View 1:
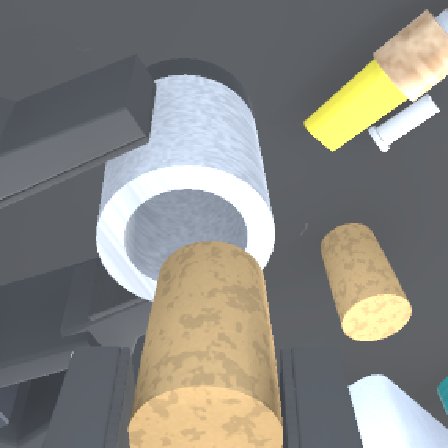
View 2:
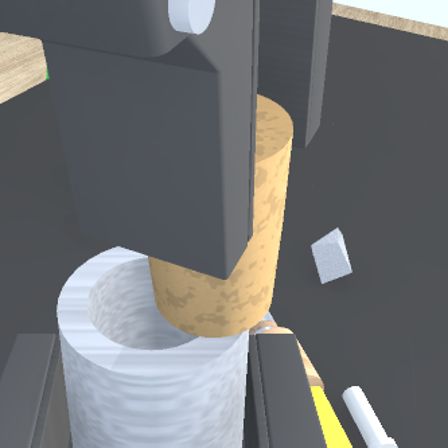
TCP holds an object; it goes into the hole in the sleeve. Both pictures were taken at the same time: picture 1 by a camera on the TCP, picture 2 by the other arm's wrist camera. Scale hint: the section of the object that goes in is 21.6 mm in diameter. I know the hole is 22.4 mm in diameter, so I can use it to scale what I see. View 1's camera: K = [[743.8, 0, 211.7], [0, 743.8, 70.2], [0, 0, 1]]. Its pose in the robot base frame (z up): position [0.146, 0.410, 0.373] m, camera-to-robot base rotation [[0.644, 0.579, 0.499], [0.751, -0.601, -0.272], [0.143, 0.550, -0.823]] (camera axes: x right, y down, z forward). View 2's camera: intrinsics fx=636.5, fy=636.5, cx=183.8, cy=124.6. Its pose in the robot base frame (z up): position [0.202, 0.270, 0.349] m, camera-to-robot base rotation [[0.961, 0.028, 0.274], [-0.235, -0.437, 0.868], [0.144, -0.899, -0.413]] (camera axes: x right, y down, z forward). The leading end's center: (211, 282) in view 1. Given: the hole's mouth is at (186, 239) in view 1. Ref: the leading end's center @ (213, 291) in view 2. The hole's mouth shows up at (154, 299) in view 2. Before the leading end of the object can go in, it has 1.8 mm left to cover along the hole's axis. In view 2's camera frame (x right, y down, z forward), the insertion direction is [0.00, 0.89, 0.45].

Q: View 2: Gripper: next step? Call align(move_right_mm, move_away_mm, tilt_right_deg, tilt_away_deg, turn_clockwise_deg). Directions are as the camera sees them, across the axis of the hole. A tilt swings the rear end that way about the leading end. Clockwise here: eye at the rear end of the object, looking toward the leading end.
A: align(-9.8, 0.1, 2, 4, 0)
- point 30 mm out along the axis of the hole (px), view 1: (189, 375)
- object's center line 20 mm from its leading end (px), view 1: (208, 371)
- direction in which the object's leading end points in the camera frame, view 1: [0.02, -0.46, 0.89]
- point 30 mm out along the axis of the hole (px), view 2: (149, 141)
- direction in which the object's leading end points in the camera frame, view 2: [0.03, 0.86, 0.50]
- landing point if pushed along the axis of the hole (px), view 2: (212, 299)
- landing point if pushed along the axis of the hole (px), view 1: (210, 275)
